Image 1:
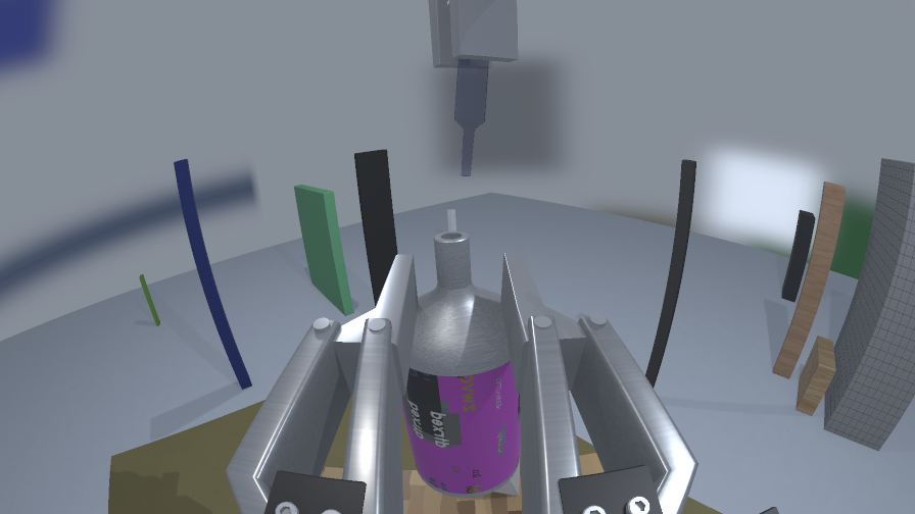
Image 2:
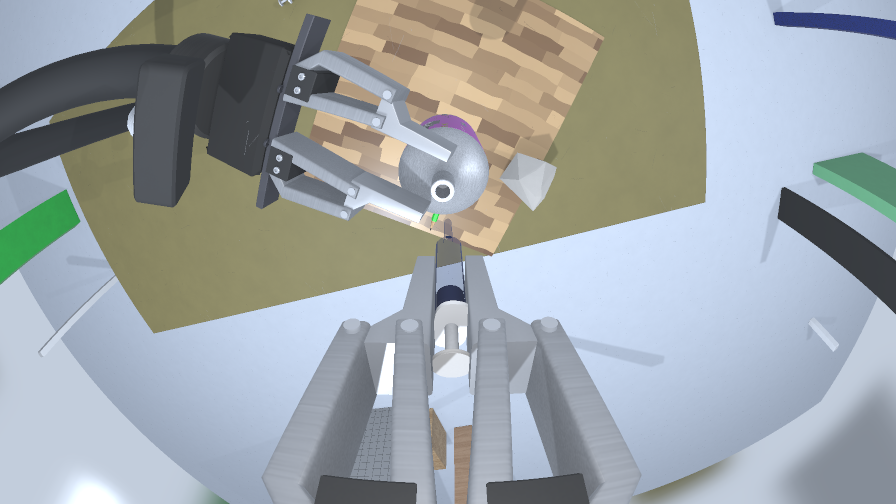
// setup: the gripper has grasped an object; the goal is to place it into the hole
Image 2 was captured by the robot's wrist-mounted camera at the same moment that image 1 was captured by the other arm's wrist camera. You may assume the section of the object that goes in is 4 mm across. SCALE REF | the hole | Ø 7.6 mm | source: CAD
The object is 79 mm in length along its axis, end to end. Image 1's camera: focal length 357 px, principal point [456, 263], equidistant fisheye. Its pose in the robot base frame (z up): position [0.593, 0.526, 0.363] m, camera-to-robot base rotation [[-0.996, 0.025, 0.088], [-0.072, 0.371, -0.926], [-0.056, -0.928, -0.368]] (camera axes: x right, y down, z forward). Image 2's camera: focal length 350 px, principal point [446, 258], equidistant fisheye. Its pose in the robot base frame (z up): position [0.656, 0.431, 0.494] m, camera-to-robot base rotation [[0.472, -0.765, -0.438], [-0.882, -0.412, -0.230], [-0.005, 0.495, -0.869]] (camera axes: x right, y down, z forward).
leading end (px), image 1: [465, 176]
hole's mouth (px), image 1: [451, 235]
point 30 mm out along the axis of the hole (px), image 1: [445, 149]
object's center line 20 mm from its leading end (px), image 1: [469, 119]
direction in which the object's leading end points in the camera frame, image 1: [-0.06, 0.95, 0.30]
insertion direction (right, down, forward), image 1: [0.06, 0.93, 0.37]
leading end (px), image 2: [447, 221]
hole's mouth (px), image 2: [442, 191]
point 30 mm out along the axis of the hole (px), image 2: [441, 213]
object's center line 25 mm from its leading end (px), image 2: [448, 254]
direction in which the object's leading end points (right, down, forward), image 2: [-0.02, -0.61, 0.79]
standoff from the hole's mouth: 19.9 mm
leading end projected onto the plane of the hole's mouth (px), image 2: [447, 206]
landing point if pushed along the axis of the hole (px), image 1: [468, 230]

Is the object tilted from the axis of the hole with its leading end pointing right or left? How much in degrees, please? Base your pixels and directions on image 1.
left, 7 degrees

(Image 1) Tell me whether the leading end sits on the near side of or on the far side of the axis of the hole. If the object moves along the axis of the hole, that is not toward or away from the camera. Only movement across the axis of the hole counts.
far side

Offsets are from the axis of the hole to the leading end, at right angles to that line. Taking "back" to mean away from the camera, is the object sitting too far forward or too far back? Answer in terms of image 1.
too far back

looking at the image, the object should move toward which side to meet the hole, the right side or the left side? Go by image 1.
the left side

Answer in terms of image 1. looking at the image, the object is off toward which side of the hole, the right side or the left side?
the right side

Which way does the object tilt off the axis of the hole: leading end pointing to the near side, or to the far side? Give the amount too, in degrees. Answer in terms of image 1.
near side, 4 degrees
